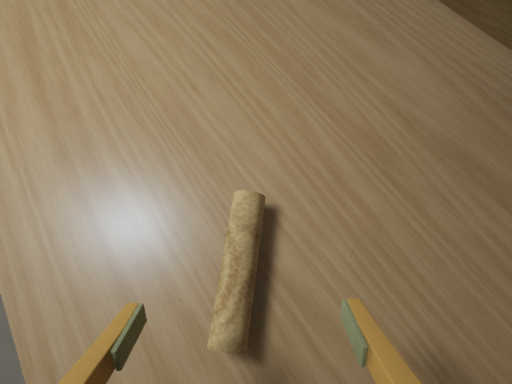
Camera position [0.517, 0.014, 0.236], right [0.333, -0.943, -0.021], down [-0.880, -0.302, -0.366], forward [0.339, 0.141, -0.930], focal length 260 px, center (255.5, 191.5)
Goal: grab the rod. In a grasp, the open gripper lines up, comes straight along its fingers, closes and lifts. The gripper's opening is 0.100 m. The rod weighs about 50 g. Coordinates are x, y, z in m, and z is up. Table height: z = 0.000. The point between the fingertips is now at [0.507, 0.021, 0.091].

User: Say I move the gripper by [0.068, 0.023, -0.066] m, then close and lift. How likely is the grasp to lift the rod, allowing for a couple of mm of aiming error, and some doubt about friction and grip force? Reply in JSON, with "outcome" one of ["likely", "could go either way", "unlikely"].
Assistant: {"outcome": "could go either way"}

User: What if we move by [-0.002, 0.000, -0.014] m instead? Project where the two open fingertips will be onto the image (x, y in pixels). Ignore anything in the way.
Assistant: [154, 312] and [332, 309]

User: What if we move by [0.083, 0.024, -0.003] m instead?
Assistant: [175, 164] and [330, 160]

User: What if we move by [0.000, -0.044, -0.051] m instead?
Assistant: [235, 331] and [384, 328]

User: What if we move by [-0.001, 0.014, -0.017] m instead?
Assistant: [137, 302] and [308, 298]

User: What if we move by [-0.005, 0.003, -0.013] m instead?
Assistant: [145, 318] and [326, 314]

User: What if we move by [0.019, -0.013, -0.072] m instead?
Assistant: [209, 287] and [336, 284]

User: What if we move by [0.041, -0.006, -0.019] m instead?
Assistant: [198, 246] and [357, 242]

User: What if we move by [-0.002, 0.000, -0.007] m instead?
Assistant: [148, 315] and [335, 311]
